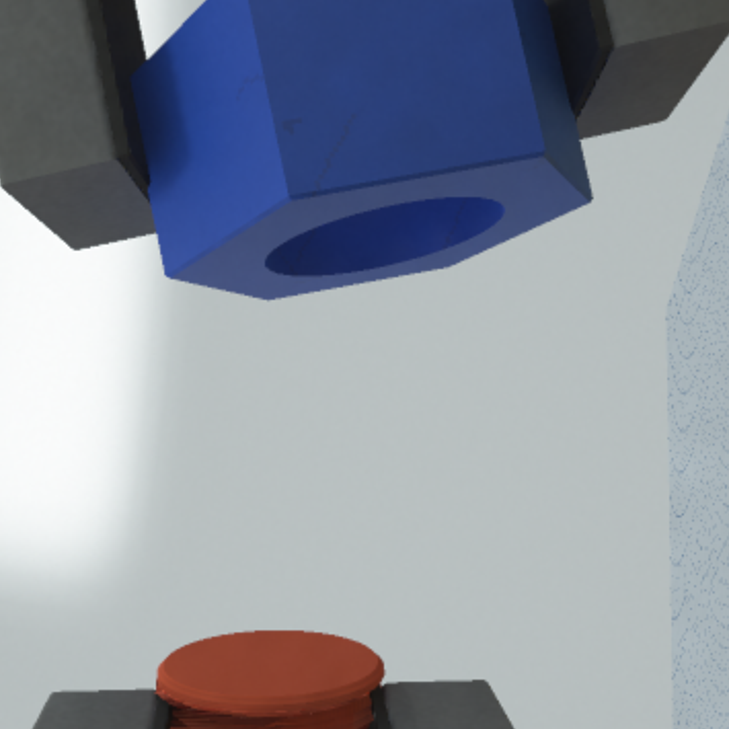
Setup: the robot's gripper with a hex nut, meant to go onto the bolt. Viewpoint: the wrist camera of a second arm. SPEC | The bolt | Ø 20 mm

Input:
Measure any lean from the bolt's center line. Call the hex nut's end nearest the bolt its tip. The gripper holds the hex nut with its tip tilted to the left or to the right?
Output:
The tip is tilted to the right.

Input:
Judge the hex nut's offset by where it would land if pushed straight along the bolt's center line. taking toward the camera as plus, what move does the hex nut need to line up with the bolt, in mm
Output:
+4 mm

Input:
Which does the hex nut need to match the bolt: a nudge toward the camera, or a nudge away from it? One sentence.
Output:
It needs a nudge toward the camera.

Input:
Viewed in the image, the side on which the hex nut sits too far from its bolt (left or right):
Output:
Right

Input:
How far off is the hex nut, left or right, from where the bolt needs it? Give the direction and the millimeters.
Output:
10 mm right

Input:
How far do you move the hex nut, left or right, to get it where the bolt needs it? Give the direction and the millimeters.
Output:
10 mm left

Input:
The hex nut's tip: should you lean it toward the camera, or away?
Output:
away
